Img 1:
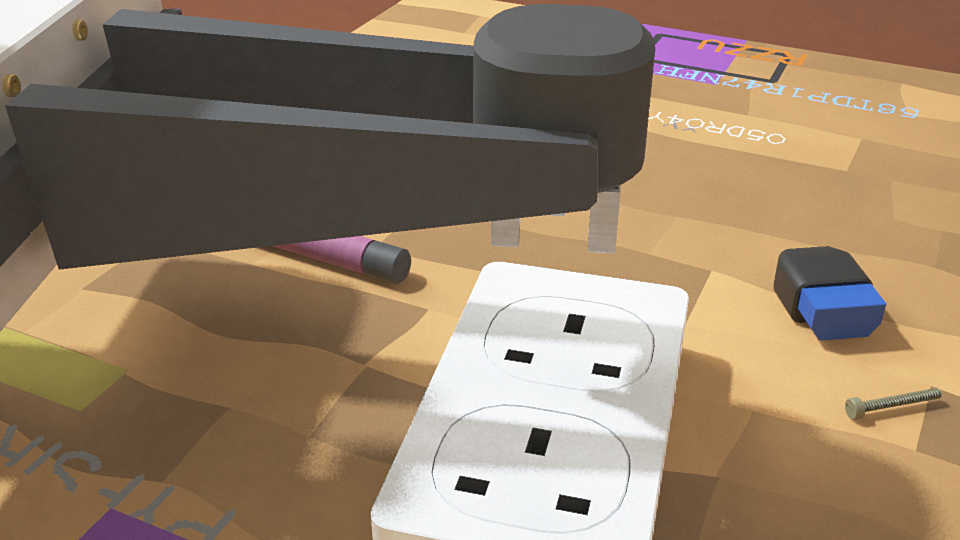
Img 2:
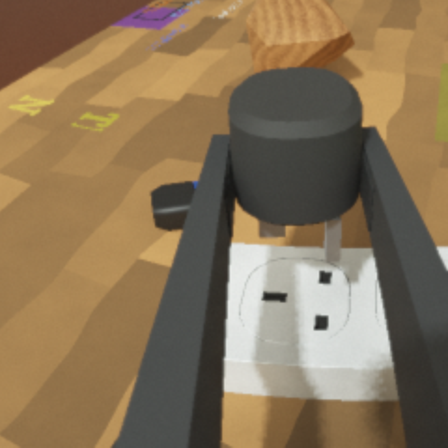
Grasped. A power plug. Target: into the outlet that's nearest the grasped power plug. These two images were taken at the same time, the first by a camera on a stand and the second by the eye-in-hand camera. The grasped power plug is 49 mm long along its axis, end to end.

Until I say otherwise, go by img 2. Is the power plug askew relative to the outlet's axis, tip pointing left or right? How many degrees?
0°
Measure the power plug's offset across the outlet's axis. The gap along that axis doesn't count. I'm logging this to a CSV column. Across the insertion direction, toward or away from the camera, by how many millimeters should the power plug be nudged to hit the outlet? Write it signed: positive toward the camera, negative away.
-4.9
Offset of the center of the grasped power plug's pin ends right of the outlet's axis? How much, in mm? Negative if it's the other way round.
+0.9
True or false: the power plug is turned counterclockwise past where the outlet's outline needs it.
True
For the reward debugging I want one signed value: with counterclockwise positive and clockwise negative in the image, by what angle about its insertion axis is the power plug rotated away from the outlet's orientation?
8°
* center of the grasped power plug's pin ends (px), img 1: [555, 224]
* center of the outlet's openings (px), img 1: [569, 340]
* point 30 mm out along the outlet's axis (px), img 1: [575, 241]
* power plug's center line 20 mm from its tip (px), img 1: [559, 149]
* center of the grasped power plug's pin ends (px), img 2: [297, 233]
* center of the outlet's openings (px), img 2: [296, 298]
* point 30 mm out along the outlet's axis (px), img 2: [294, 235]
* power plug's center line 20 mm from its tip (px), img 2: [296, 181]
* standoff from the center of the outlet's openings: 34.8 mm
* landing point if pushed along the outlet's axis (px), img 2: [298, 308]
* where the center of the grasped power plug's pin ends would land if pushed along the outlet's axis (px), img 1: [549, 341]
